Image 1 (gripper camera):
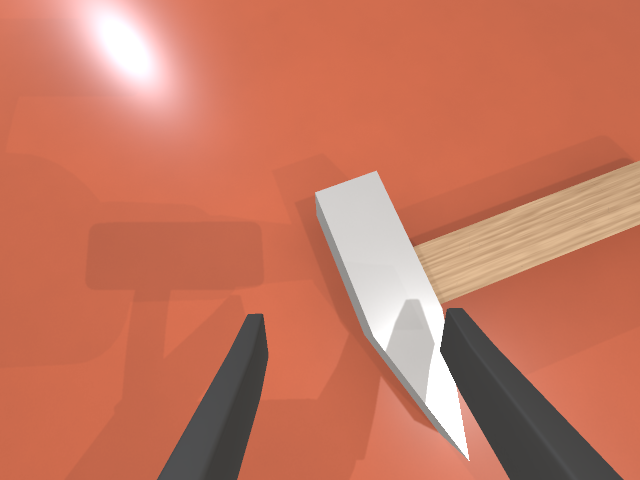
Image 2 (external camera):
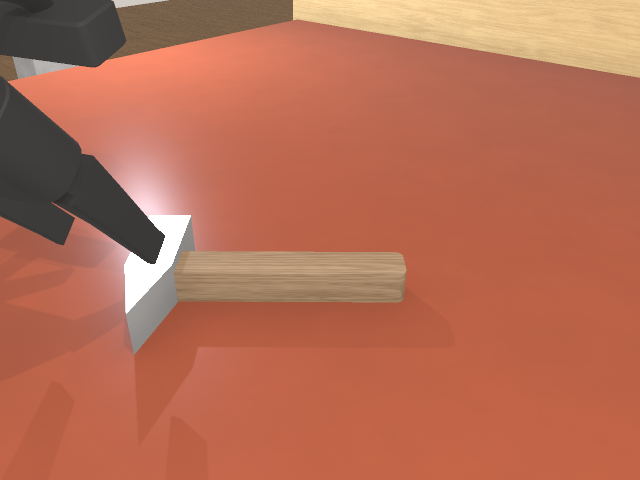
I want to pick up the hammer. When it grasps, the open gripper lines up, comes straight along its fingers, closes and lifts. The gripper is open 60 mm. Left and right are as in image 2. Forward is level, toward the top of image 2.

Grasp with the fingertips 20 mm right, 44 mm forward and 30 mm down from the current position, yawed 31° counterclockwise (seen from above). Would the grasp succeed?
Yes
